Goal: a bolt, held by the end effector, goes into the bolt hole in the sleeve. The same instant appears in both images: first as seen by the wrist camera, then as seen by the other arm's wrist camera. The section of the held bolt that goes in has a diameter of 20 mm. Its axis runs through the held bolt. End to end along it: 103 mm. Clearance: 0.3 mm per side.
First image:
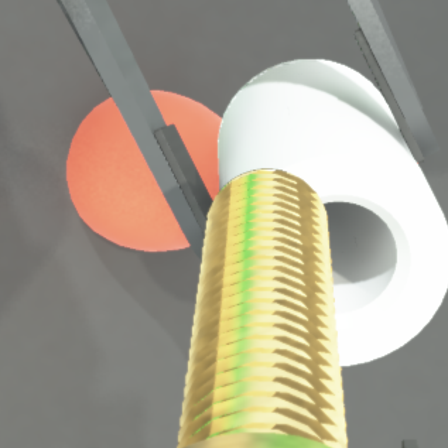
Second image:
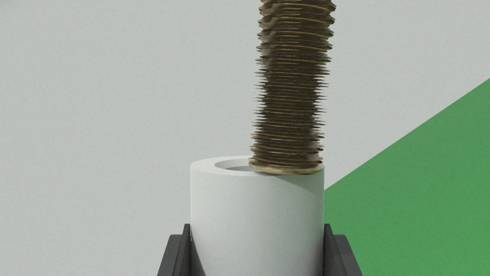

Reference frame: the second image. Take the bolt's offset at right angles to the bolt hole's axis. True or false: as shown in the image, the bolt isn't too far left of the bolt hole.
True

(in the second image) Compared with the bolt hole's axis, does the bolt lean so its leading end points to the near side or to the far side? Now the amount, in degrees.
0°

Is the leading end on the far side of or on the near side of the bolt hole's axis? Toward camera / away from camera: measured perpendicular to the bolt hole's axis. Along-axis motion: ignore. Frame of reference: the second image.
Near side

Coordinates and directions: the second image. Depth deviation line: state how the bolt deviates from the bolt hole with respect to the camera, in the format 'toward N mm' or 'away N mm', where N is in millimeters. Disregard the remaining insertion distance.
toward 12 mm

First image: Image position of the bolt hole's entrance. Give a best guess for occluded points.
(337, 263)

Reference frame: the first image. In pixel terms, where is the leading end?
(267, 221)

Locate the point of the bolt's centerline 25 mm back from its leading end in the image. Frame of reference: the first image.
(266, 290)

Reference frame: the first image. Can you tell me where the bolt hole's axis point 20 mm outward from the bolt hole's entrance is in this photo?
(351, 315)

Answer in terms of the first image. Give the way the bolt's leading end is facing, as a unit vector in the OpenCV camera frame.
[0.04, -0.38, 0.93]

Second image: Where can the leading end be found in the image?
(284, 168)

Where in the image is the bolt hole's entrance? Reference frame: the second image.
(257, 164)

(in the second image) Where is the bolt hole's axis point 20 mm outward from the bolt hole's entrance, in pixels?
(257, 94)

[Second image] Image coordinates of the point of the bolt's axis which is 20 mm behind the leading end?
(290, 91)

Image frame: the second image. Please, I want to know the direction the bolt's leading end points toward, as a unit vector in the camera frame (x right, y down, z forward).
[-0.07, 0.99, 0.09]

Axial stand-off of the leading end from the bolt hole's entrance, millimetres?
1 mm

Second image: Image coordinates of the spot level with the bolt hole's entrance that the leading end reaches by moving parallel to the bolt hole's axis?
(284, 171)

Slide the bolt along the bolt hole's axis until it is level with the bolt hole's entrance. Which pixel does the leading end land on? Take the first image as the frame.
(267, 220)

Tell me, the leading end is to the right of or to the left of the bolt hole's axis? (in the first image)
Left

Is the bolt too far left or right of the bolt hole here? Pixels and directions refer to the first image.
left
